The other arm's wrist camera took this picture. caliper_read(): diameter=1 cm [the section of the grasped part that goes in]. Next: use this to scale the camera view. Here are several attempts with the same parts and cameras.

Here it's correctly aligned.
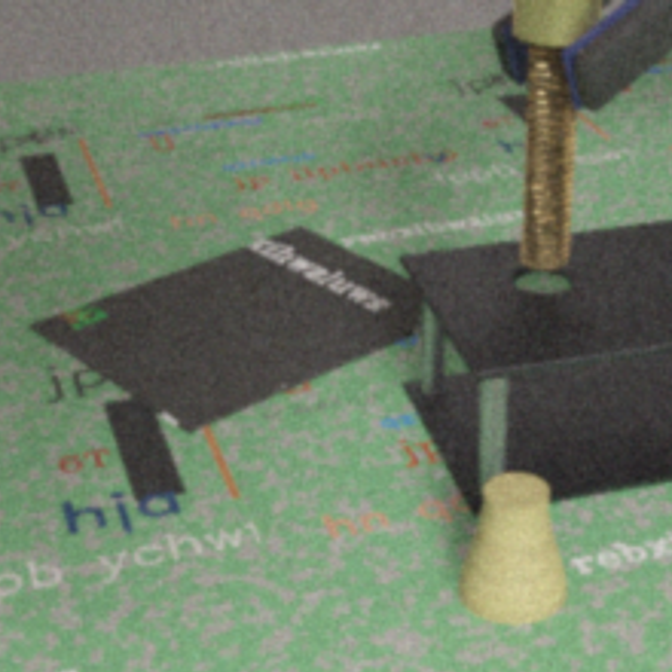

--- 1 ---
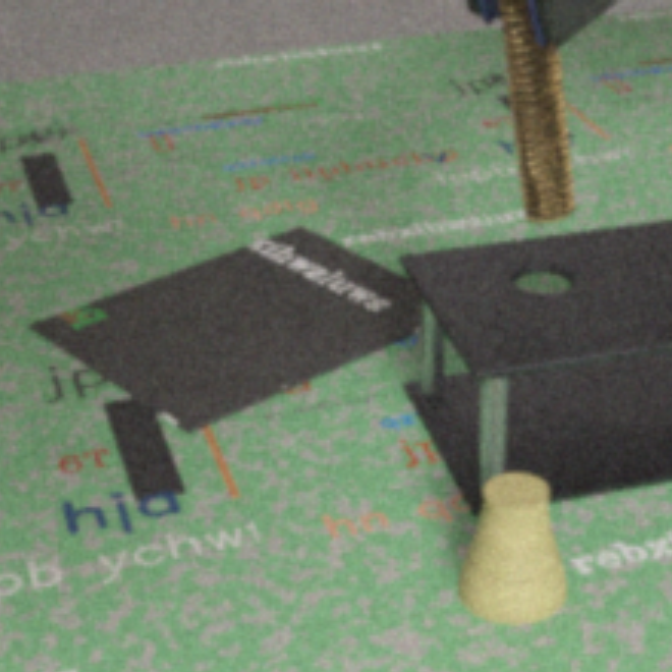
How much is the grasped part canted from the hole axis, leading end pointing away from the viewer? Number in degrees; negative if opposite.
-1

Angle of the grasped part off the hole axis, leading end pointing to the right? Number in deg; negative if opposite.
9

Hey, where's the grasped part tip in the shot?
[549, 213]

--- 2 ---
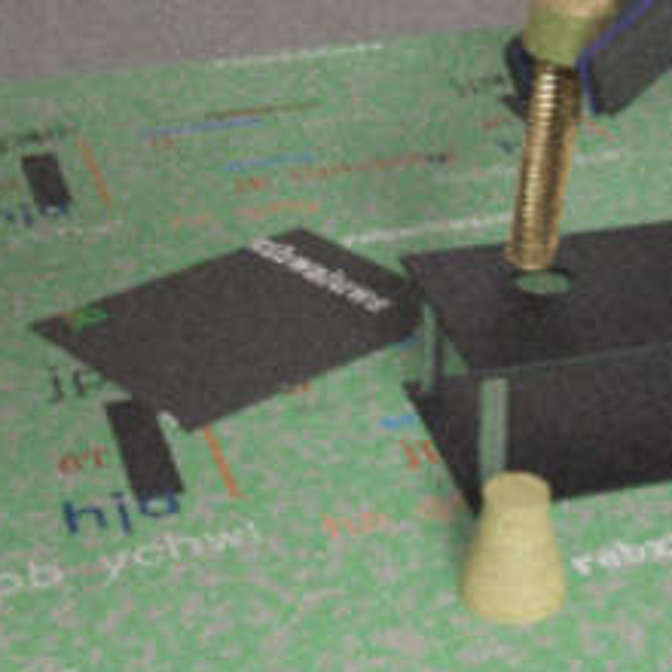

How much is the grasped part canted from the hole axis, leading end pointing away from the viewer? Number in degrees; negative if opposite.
7

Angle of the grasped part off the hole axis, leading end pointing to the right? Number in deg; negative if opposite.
-7

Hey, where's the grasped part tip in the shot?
[529, 257]

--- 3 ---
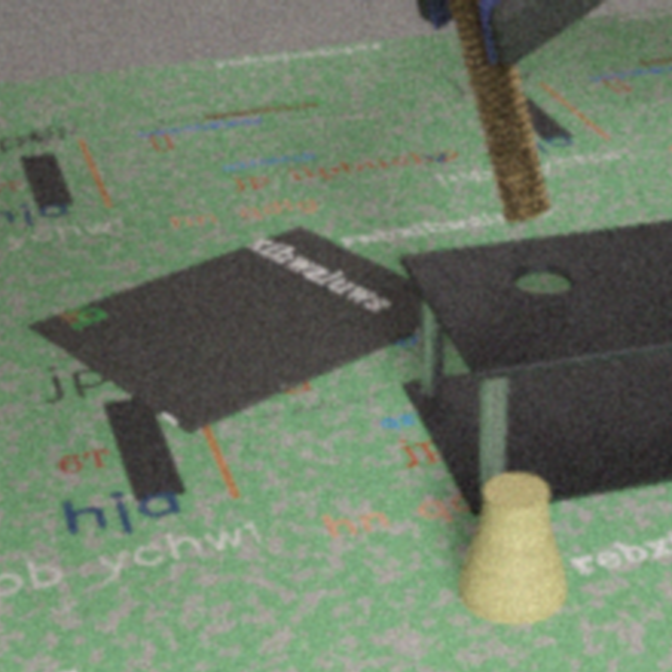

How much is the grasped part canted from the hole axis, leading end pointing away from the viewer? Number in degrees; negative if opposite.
-6

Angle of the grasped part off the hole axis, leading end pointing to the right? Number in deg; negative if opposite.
17

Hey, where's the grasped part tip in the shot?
[527, 214]

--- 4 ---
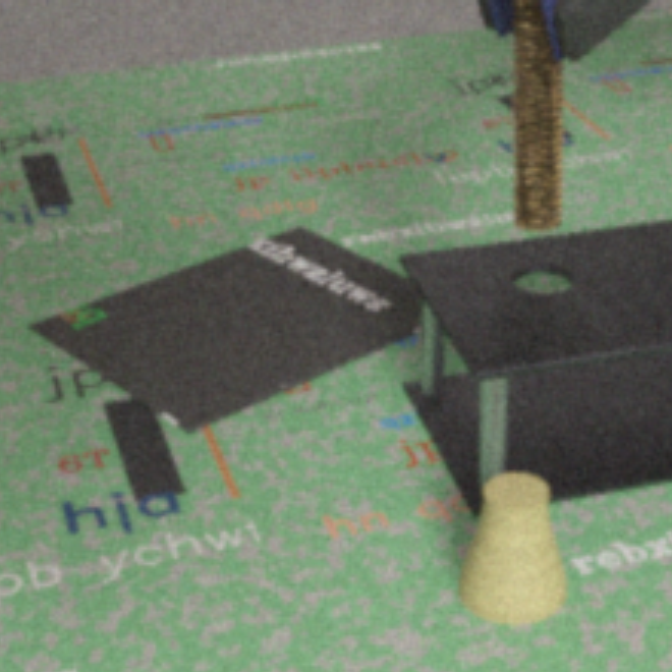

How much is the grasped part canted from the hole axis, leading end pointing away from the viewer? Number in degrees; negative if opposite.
-6

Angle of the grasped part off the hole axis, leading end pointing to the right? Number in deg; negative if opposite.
2

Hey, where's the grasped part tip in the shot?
[537, 224]

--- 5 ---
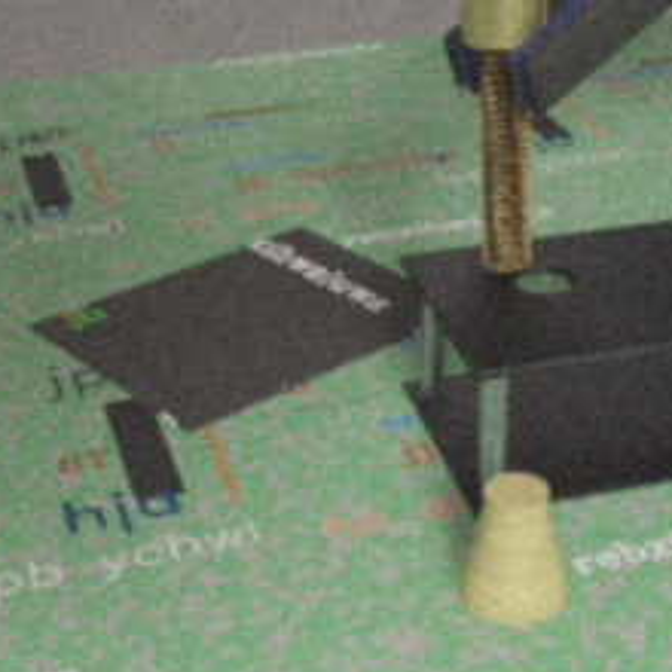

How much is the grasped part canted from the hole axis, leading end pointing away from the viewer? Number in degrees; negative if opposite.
-3

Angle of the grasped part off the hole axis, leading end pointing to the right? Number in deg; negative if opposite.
3

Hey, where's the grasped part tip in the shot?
[506, 262]

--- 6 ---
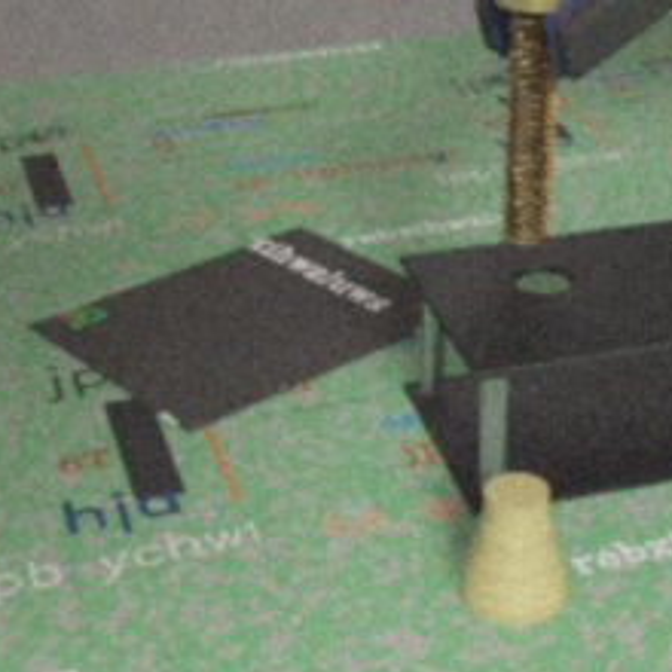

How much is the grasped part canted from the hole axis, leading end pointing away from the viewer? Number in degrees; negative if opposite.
-3

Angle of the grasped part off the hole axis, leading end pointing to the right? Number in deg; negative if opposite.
-1

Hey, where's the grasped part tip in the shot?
[524, 236]
